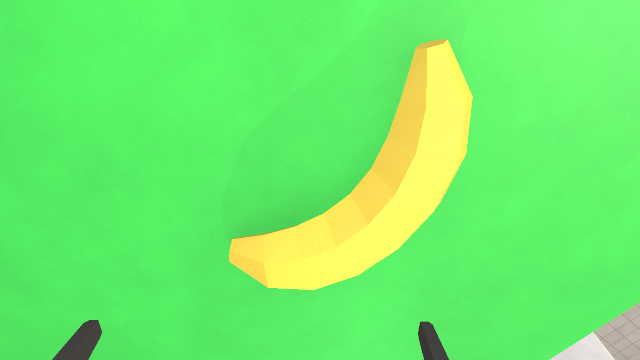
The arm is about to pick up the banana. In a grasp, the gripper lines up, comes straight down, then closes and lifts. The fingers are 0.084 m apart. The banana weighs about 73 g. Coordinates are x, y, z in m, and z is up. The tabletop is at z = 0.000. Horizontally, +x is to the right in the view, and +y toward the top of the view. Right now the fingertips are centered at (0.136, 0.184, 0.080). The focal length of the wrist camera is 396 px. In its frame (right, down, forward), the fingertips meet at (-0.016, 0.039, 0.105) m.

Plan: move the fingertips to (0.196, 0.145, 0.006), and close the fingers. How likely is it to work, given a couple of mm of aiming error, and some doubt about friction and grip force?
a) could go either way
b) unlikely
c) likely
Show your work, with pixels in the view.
Open fingertips: (322, 263) and (498, 264)
Their height above the table: 0.006 m
Way in: a finger hits the banana at (318, 286).
Answer: b
